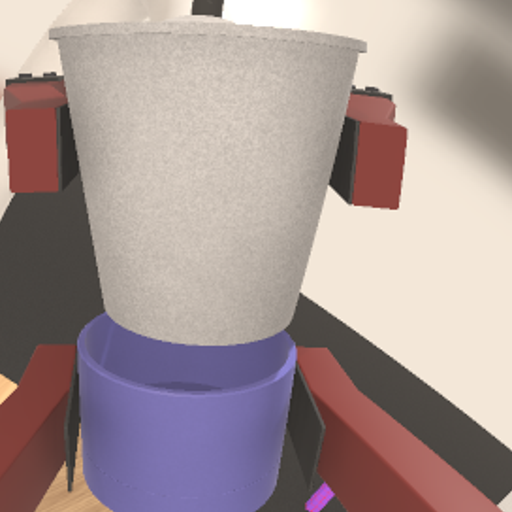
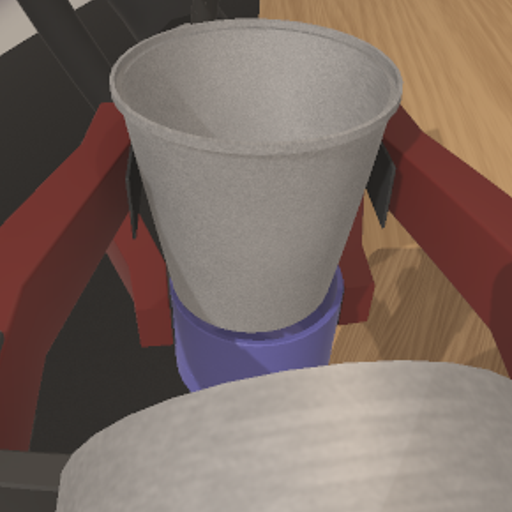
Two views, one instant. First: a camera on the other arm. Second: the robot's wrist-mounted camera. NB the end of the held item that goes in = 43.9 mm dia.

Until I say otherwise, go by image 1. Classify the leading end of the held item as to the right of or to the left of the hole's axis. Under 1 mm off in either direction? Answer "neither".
right
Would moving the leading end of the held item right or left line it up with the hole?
left
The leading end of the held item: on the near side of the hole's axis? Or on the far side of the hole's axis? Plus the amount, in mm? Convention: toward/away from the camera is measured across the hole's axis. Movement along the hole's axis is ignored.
5 mm to the far side
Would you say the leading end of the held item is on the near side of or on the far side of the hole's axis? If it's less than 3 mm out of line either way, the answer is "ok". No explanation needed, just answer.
far side
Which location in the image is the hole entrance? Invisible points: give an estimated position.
[187, 339]
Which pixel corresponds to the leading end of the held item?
[198, 303]
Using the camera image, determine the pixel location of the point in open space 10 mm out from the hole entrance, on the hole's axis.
[189, 298]
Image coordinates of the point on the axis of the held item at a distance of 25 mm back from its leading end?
[203, 198]
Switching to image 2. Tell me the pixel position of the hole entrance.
[257, 278]
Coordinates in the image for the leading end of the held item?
[251, 272]
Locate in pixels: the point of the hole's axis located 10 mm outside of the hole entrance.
[258, 252]
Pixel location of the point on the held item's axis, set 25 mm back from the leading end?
[253, 201]
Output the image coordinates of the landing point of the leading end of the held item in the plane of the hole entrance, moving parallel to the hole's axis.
[250, 289]
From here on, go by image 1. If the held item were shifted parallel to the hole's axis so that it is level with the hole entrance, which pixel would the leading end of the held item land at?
[197, 331]
